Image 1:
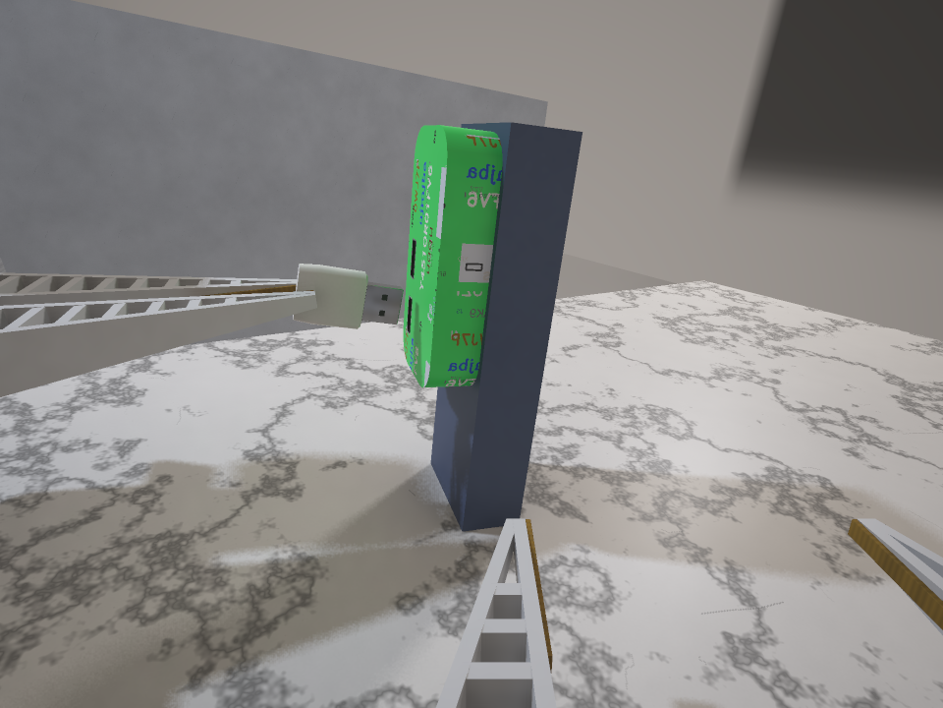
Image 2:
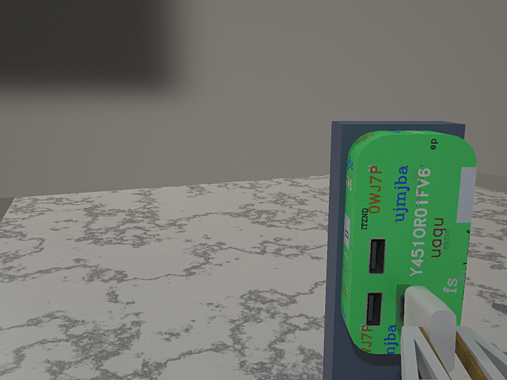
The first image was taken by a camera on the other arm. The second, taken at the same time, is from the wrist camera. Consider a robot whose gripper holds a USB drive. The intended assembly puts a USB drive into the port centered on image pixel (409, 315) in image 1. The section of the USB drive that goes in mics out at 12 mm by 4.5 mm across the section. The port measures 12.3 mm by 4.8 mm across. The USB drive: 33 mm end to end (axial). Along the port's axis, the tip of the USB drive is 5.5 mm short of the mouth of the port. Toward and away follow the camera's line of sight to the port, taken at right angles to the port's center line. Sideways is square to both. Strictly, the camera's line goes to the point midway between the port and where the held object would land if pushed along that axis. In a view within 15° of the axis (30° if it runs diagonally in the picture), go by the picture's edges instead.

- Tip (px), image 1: (399, 305)
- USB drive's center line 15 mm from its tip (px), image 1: (353, 299)
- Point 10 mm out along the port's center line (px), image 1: (380, 314)
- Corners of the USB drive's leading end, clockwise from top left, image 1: (401, 286), (403, 289), (397, 325), (394, 320)
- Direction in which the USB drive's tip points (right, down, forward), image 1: [0.93, 0.10, 0.37]
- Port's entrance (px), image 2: (373, 309)
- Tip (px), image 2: (402, 301)
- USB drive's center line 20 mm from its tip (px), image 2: (424, 324)
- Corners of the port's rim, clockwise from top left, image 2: (368, 293), (381, 293), (379, 325), (366, 325)
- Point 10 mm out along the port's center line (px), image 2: (381, 323)
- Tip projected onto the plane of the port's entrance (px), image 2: (397, 294)
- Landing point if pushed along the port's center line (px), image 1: (415, 305)
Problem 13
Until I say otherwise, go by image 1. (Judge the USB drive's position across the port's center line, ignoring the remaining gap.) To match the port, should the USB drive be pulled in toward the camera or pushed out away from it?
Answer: Pushed out
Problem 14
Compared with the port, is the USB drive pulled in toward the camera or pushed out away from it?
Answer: Pulled in
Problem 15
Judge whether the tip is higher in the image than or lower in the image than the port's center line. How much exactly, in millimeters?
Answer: Higher, 3.1 mm
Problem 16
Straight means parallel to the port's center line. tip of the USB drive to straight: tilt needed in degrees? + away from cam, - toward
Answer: -2°
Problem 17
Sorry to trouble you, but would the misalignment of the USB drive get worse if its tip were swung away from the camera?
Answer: Yes
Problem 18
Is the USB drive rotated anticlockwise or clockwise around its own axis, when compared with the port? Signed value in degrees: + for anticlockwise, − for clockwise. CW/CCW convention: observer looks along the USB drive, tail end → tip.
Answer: 0
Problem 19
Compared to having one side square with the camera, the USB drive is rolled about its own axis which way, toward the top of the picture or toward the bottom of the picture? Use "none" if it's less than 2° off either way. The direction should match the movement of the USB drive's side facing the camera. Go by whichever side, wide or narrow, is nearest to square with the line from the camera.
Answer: Down
